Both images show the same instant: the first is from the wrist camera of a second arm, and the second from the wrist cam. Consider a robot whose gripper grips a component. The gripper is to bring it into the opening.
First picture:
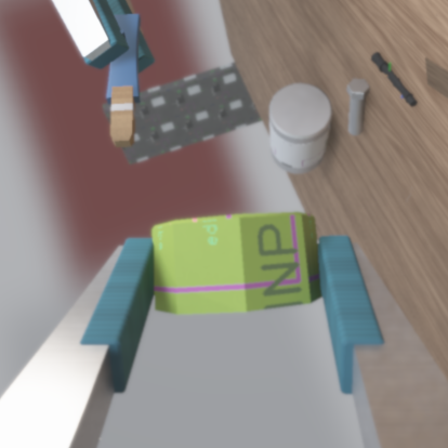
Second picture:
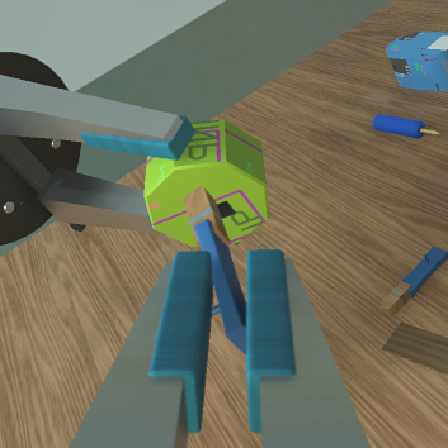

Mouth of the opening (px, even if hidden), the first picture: [245, 219]
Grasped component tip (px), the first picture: [122, 143]
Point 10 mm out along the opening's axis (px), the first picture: [242, 180]
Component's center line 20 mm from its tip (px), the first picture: [124, 83]
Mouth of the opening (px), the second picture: [222, 210]
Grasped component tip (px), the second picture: [197, 195]
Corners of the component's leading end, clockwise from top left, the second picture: [186, 194], [200, 186], [209, 195], [195, 204]
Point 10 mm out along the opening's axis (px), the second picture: [223, 235]
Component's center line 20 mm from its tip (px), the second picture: [216, 252]
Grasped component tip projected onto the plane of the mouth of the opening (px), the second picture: [198, 132]
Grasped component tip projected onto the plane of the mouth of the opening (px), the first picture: [124, 230]
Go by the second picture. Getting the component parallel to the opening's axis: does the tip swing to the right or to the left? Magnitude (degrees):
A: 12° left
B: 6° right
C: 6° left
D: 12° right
D
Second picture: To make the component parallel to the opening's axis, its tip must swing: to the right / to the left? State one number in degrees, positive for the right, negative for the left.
12
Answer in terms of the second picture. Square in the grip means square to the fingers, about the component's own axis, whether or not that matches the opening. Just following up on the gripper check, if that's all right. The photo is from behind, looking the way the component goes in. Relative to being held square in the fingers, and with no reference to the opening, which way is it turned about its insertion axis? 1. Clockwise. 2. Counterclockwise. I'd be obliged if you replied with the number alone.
2
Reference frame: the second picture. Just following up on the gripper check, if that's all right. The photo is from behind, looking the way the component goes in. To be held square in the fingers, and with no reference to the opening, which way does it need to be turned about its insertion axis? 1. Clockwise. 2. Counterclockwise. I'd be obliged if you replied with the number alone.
1
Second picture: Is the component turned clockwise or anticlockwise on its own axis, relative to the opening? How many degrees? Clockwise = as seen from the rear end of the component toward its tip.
0°
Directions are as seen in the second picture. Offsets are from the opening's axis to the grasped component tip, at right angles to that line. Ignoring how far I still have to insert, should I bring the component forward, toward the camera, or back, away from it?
I should bring it back.
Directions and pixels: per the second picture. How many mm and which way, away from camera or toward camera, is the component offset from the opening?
33 mm toward the camera.
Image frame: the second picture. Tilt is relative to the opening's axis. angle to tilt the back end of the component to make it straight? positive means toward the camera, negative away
-6°
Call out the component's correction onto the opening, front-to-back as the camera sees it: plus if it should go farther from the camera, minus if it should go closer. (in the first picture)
-11 mm
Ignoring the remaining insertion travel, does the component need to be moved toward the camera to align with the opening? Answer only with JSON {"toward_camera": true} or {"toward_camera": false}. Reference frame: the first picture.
{"toward_camera": true}
